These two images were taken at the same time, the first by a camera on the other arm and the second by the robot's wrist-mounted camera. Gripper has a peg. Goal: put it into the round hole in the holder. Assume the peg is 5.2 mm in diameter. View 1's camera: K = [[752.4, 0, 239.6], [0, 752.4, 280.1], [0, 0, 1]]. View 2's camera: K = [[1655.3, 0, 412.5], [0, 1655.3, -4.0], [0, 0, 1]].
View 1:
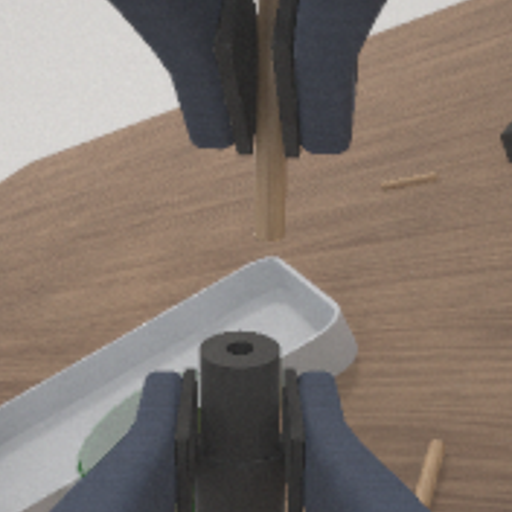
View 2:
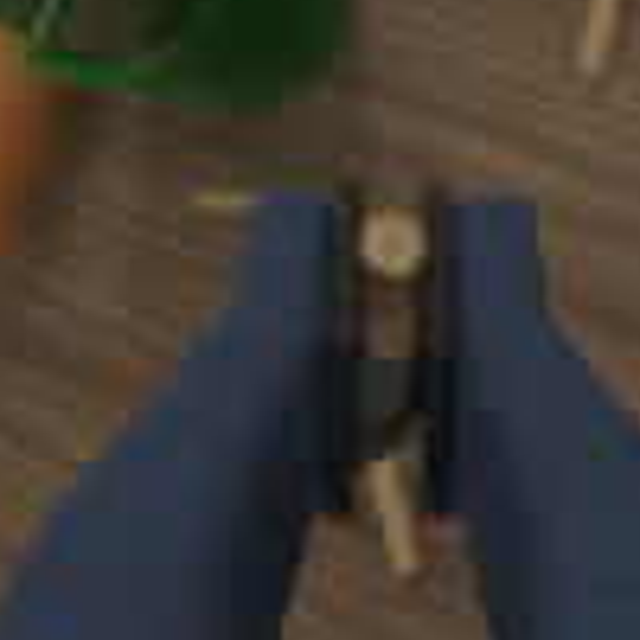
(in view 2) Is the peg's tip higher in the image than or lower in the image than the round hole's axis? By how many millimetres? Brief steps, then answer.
Tip at (390, 334), round hole at (345, 350)
Gap along the axis ≈ 22.4 mm
Pushed straight in, it lands at (391, 369)
Its miss has a component of 19.0 px toward the bottom of the picture
Scale that way ≈ 8.77 px/mm
Offset = 19.0 / 8.77 = 2.2 mm
Final answer: Lower, 2.2 mm
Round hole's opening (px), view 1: (240, 348)
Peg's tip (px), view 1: (269, 237)
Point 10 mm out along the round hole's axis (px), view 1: (240, 298)
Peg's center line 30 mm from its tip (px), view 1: (273, 52)
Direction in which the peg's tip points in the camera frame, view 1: [-0.01, 0.93, 0.37]
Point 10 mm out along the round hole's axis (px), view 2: (342, 335)
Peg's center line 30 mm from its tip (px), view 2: (391, 271)
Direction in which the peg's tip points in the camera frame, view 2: [-0.02, 0.37, 0.93]
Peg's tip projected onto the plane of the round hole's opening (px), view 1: (267, 356)
